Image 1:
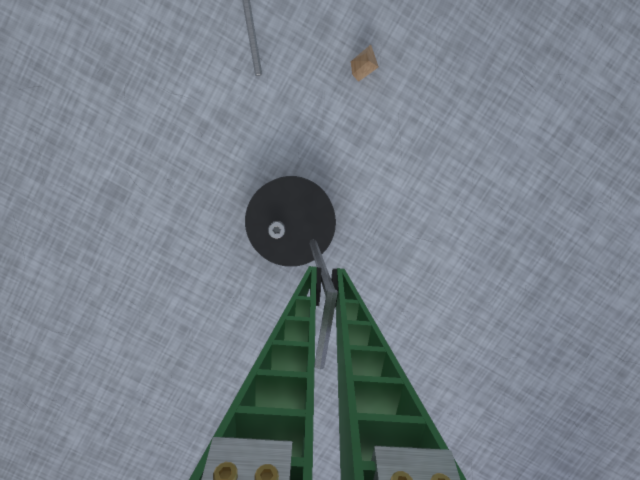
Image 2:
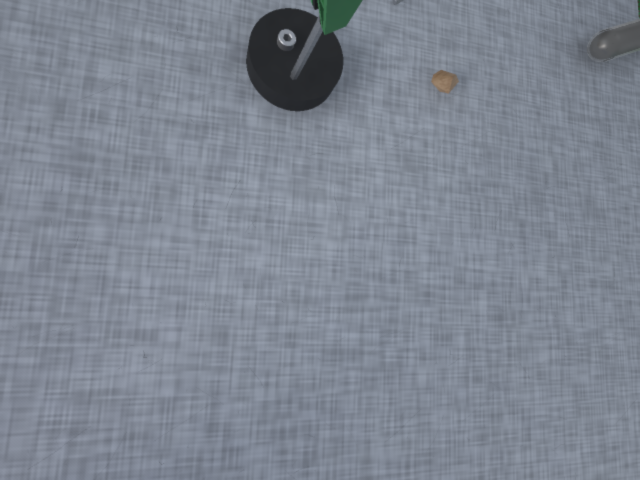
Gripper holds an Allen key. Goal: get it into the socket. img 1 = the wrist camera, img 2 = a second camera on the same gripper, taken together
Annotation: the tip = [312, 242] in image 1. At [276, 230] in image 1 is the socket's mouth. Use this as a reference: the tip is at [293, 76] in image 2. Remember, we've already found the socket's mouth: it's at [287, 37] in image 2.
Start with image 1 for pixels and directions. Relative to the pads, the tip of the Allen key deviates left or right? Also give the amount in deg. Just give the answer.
left, 5°

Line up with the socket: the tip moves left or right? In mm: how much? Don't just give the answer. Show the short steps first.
Tip at [312, 242], socket at [276, 230]
Gap along the axis ≈ 0.3 mm
Pushed straight in, it lands at [312, 242]
Its miss has a component of 36.3 px right
Scale that way ≈ 1.76 px/mm
Offset = 36.3 / 1.76 = 20.6 mm
=> left, 20.6 mm

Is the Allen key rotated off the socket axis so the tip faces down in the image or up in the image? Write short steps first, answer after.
Tip at [312, 242]
50 mm back along its center line: [322, 269]
If it were straight, that would be at [312, 265]
The difference has a component of 3.5 px down in the image
At about 2.18 px/mm, that's 3.5 / 2.18 = 1.6 mm
Its tail end leans asin(1.6 / 50) = 2° that way, so its tip points up in the image
=> up

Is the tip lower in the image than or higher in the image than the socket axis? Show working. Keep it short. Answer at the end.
Tip at [312, 242], socket at [276, 230]
Gap along the axis ≈ 0.3 mm
Pushed straight in, it lands at [312, 242]
Its miss has a component of 12.0 px down in the image
Scale that way ≈ 1.72 px/mm
Offset = 12.0 / 1.72 = 7.0 mm
=> lower

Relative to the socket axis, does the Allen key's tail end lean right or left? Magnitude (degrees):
right, 5°

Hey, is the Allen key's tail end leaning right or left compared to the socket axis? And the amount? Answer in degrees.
right, 5°

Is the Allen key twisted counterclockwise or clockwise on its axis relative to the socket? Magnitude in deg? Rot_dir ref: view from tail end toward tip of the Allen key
Can't tell exactly from this view: somewhere between 1° clockwise and 31° counterclockwise. A closer look or another angle would help.

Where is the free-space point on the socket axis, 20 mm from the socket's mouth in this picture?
[272, 237]

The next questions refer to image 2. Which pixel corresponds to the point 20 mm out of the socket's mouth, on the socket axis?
[295, 11]

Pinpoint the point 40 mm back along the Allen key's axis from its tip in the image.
[314, 36]

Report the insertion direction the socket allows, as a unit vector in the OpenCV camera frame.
[-0.28, 0.11, 0.95]

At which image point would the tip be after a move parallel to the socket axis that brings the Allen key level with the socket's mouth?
[293, 76]

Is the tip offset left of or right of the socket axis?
right

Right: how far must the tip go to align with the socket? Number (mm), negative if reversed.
-9.8
